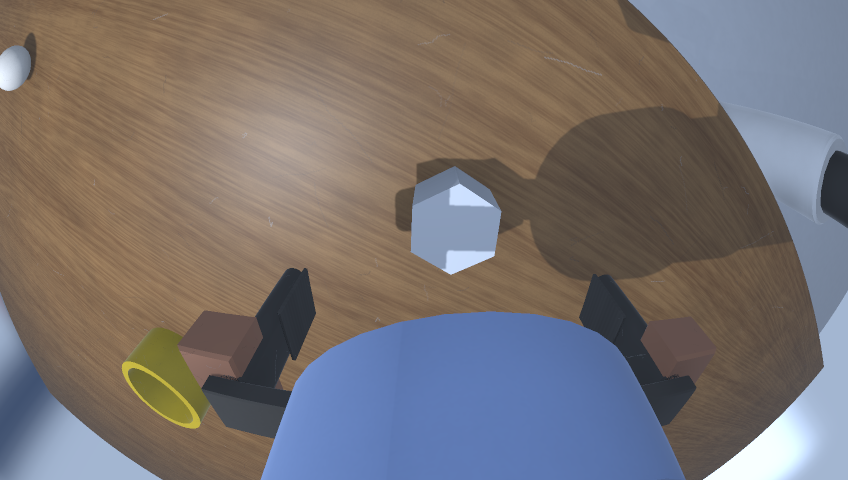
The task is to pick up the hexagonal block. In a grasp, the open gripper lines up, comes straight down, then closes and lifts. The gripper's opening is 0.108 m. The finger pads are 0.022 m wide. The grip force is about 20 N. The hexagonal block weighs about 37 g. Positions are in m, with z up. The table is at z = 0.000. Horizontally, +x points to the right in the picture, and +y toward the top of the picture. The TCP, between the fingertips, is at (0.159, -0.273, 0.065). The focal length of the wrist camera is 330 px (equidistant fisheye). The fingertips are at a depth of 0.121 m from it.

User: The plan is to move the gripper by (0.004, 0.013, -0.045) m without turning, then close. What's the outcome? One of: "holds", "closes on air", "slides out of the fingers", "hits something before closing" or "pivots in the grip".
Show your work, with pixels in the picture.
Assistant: Open fingertips: (344, 215) and (564, 221)
Their height above the table: 0.021 m
Way in: clear.
The fingers overlap it by 0.011 m from their tips.
Width at the pads: 0.038 m
Once gripped, the pads press on it head-on.
Weight: about 37 g
Center of mass: (453, 218), 0.003 m horizontally from the middle of where it's gripped
The pads can hold that.
Answer: holds

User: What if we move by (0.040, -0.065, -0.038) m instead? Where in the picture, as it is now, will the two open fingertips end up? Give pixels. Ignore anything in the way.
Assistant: (419, 346) and (591, 342)
